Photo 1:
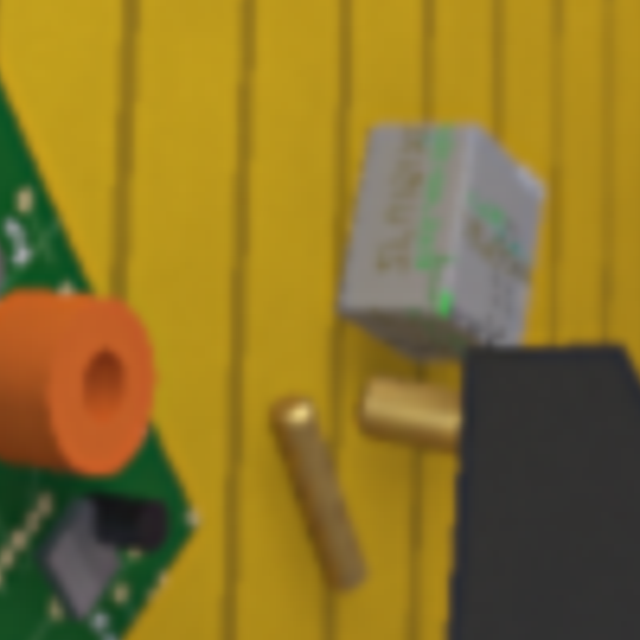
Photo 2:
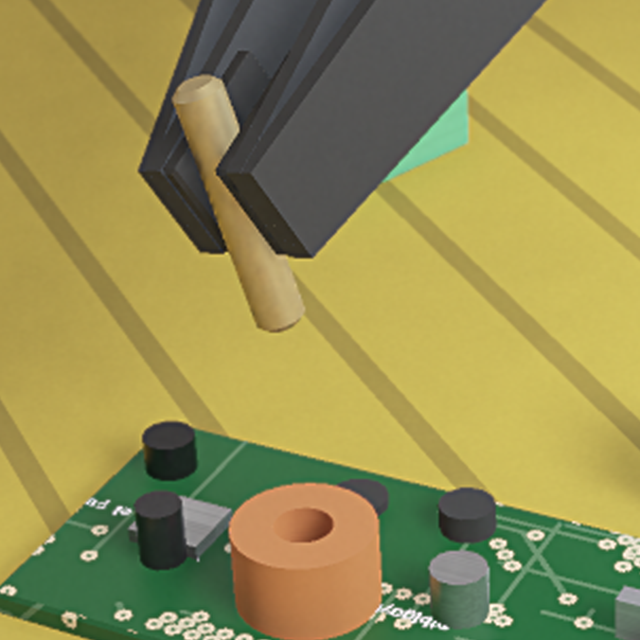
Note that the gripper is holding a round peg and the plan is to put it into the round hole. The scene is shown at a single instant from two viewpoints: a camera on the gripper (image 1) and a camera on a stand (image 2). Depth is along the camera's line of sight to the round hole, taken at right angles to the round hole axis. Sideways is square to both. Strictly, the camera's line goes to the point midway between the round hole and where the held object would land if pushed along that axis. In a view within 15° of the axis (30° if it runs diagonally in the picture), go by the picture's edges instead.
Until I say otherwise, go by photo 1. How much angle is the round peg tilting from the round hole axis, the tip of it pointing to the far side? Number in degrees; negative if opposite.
-13.0

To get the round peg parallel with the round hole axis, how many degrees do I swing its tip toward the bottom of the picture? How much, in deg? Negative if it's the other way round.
7.2

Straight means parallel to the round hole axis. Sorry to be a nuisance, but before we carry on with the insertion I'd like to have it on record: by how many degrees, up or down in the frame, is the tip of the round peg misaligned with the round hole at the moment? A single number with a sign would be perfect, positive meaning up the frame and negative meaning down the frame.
+7.2°

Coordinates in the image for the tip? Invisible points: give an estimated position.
(362, 404)

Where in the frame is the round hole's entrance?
(104, 386)

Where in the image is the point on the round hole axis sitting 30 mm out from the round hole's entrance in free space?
(387, 411)

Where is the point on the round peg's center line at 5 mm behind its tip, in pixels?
(417, 415)

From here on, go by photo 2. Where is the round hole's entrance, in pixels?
(303, 525)

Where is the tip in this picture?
(282, 323)

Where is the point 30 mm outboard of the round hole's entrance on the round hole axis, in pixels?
(286, 297)

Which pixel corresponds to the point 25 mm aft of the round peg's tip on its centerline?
(209, 123)

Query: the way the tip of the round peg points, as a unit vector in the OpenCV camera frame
[0.32, 0.88, 0.36]

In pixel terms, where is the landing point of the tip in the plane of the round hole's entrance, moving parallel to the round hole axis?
(298, 528)

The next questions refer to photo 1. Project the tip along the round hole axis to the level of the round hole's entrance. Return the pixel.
(109, 382)
